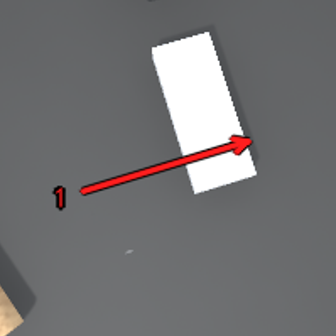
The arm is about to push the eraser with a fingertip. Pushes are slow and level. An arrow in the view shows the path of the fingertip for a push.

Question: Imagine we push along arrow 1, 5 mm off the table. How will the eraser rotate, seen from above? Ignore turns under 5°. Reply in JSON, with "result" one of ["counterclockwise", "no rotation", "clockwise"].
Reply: {"result": "counterclockwise"}
